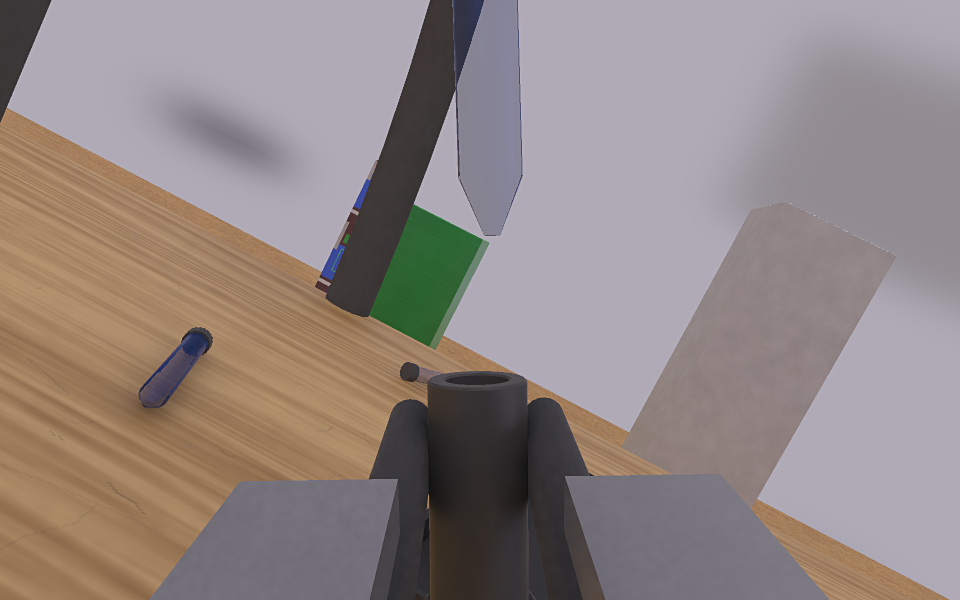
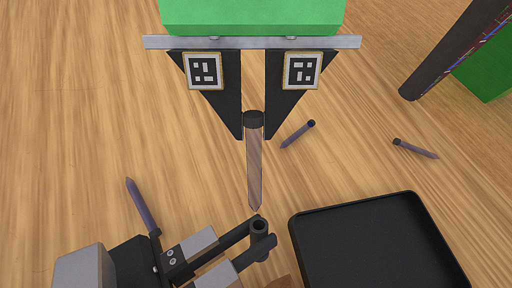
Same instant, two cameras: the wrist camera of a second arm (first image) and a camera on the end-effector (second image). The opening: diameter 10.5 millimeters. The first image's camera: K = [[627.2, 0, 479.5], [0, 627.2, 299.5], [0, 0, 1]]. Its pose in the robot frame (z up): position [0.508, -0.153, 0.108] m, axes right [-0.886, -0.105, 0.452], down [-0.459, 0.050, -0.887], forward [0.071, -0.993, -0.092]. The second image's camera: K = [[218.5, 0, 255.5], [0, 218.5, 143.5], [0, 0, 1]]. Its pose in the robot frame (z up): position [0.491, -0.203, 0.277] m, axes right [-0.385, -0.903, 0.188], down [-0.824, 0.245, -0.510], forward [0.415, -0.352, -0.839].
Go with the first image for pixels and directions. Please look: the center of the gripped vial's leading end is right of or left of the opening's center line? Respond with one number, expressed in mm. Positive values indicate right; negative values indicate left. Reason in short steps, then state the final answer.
Tip at (492, 235), opening at (477, 378)
Gap along the axis ≈ 23.0 mm
Pushed straight in, it lands at (493, 384)
Its miss has a component of 16.2 px right
Scale that way ≈ 6.27 px/mm
Offset = 16.2 / 6.27 = 2.6 mm
So: 2.6

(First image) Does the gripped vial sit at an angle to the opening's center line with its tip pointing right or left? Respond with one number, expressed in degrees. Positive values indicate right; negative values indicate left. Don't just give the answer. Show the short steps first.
Tip at (492, 235)
30 mm back along its center line: (486, 37)
If it were straight, that would be at (490, 36)
The difference has a component of 4.0 px left
At about 6.59 px/mm, that's 4.0 / 6.59 = 0.6 mm
Its rear end leans asin(0.6 / 30) = 1° that way, so its tip points right
So: 1

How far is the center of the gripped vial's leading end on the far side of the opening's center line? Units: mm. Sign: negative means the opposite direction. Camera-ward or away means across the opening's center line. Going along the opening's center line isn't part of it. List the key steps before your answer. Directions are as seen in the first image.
The first image: tip at (492, 235), opening at (477, 378)
The second image: tip at (255, 210), opening at (258, 224)
Let g be the gap along the axis, d the offset away from the first image's camera, and s the offset to the right in the first image
s ≈ 2.6 mm
In the first image it looks 21.9 mm out along the axis: 0.98 g + 0.17 d = 21.9
In the second image it looks -2.8 mm across the axis (right is positive): 0.85 d + 0.52 s = -2.8
Solving: g = 23.2 mm, d = -4.9 mm
So: -4.9

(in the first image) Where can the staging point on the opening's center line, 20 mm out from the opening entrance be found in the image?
(475, 256)

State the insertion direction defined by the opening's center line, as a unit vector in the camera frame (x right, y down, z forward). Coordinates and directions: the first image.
[0.01, 1.00, 0.05]

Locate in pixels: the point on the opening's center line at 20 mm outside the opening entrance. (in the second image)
(258, 208)

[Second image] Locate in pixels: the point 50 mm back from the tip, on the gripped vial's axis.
(254, 158)

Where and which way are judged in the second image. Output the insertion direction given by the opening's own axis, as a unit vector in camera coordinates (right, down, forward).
[0.01, 0.83, 0.55]

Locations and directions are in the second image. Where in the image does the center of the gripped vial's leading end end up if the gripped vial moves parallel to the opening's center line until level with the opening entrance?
(255, 229)

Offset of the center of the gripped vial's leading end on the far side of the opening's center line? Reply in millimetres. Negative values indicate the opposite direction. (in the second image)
-4.7

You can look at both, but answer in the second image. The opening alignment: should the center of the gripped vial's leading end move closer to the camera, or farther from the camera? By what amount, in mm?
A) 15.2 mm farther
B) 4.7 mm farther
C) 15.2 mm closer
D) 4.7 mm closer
B
